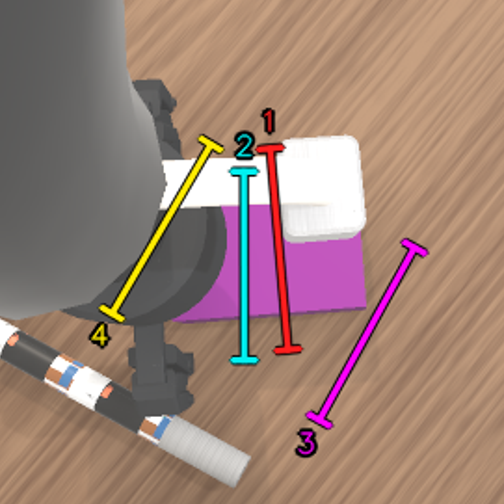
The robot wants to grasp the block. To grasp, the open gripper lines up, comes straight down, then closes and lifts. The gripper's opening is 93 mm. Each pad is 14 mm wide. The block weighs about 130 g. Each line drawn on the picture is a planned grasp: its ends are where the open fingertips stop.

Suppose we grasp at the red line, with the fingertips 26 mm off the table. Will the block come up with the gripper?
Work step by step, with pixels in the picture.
Open fingertips: (270, 148) and (288, 349)
Way in: clear.
The fingers overlap it by 5 mm from their tips.
Width at the pads: 53 mm
Once gripped, the pads press on it head-on.
Weight: about 130 g
Center of mass: (269, 258), 6 mm horizontally from the middle of where it's gripped
The pads can hold that.
Answer: Yes.
